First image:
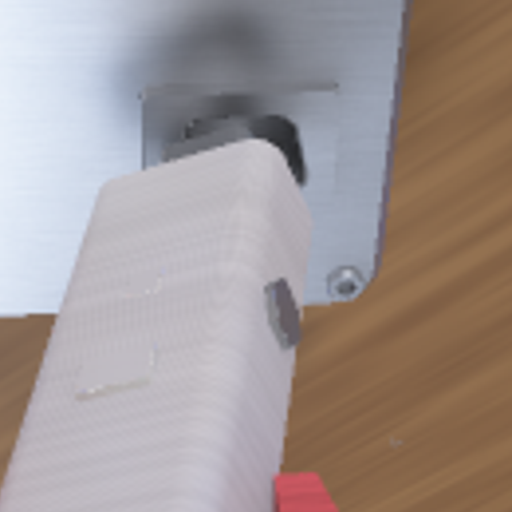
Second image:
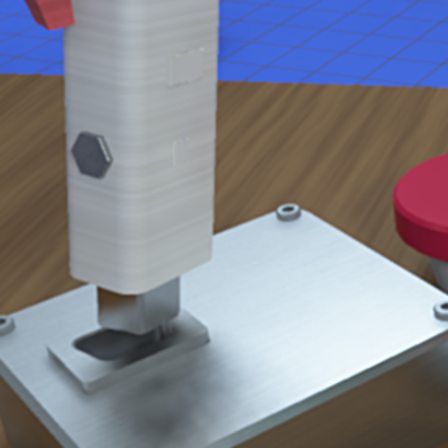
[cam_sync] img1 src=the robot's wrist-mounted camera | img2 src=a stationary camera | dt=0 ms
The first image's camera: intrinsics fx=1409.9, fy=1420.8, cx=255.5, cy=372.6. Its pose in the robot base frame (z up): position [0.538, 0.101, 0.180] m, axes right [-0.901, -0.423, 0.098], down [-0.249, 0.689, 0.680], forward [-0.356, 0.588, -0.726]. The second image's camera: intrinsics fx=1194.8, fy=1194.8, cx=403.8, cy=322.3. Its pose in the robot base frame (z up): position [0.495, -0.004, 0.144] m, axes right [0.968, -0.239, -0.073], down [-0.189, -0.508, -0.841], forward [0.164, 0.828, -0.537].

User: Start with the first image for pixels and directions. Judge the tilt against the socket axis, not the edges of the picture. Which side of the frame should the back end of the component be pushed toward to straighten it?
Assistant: Right
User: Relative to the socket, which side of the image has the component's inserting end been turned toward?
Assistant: Right
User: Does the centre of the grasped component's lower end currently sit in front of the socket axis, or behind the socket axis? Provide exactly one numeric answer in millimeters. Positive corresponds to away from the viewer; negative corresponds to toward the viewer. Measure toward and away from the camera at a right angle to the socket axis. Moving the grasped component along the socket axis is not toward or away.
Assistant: -1.6
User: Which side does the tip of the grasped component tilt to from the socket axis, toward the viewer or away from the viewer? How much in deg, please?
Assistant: Away, 2°
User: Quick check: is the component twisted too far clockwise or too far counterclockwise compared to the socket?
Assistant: counterclockwise
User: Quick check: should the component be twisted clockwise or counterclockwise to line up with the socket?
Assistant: clockwise
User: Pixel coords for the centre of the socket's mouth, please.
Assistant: (240, 156)
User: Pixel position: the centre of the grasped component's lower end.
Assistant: (216, 162)
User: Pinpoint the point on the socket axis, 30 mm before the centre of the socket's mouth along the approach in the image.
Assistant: (264, 305)
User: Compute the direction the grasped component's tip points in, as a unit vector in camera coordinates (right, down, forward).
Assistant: [0.11, -0.68, 0.73]
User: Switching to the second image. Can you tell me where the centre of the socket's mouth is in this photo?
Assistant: (126, 335)
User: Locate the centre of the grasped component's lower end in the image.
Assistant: (142, 318)
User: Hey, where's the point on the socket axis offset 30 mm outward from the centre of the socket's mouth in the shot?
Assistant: (92, 190)
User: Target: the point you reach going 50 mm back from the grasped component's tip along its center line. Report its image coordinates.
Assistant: (142, 48)
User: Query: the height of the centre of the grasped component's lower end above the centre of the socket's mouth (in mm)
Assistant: 2.9 mm
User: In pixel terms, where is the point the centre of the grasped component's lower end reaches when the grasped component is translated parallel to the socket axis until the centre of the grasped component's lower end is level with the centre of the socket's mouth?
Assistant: (145, 331)
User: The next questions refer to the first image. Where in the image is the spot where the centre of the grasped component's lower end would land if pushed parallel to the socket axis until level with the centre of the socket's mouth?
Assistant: (214, 149)
